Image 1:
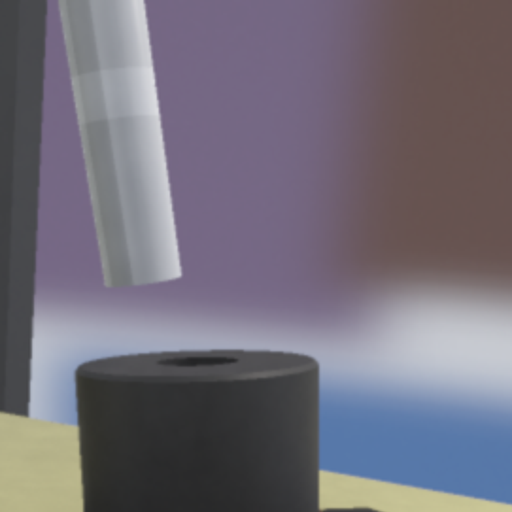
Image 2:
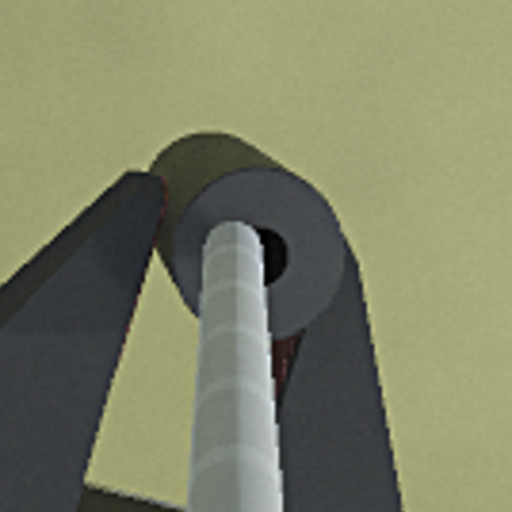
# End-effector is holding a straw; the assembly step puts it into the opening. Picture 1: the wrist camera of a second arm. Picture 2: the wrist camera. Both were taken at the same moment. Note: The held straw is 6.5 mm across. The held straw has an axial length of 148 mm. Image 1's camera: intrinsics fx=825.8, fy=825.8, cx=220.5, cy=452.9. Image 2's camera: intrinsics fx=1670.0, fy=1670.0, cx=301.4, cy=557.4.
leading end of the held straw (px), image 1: (143, 280)
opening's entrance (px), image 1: (197, 361)
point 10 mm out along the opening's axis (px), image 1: (193, 241)
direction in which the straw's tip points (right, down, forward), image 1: [0.12, 0.94, 0.31]
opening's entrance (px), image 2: (259, 256)
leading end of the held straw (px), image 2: (233, 250)
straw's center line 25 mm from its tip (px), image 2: (233, 300)
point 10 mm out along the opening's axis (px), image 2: (271, 270)
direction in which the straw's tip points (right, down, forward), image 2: [-0.04, -0.37, 0.93]
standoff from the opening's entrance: 6.9 mm
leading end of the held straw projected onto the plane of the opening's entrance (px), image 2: (225, 241)
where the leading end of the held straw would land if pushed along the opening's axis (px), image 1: (147, 362)

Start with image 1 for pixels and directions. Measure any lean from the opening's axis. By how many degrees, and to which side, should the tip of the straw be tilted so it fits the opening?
6° to the left

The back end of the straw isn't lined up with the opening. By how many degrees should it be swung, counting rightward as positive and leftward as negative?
+6°

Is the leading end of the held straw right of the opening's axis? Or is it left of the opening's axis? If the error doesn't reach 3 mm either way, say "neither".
left

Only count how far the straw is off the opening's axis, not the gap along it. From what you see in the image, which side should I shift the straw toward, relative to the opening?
The right

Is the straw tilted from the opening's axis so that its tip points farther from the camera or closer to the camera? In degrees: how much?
5° farther

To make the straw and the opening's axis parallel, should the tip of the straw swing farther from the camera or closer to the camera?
closer

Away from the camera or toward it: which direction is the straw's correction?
Toward the camera.

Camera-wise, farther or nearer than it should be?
Farther

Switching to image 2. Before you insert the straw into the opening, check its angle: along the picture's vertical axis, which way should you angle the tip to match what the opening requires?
Down

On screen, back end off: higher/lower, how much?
Lower, 3°
